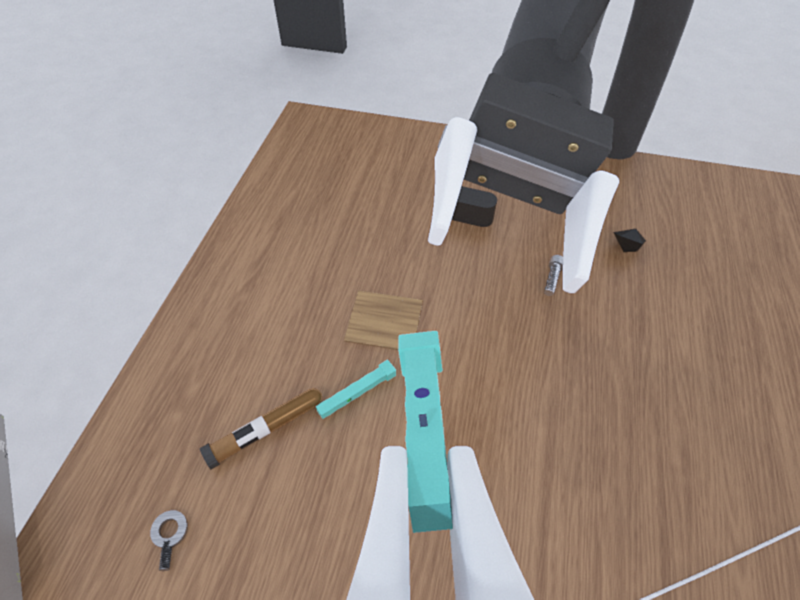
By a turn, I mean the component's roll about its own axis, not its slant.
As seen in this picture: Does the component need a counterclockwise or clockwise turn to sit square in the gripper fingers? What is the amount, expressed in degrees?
8° clockwise
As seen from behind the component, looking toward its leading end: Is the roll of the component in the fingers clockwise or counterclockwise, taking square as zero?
counterclockwise
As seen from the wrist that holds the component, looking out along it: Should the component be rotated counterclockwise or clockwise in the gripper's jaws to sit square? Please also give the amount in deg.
8° clockwise
